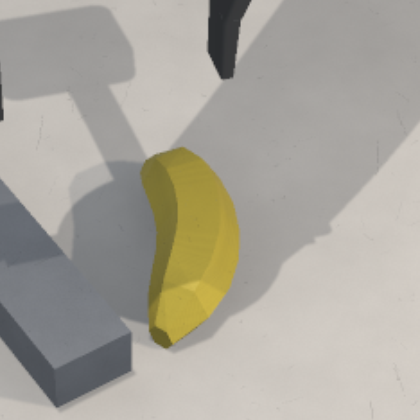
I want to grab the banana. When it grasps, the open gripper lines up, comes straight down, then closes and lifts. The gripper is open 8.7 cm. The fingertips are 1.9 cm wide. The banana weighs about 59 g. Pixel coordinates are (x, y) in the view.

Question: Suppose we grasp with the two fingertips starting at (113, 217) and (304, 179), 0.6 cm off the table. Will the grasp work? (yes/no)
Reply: yes
